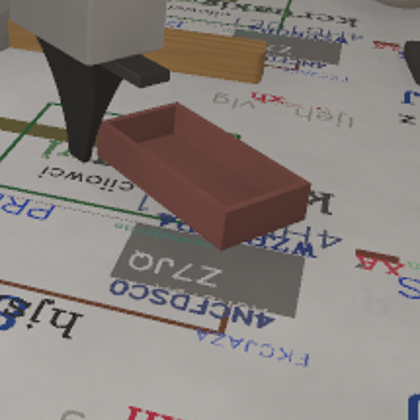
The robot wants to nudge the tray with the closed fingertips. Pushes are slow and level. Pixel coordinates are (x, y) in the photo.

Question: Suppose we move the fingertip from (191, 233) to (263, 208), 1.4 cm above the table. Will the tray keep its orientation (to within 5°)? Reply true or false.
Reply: false
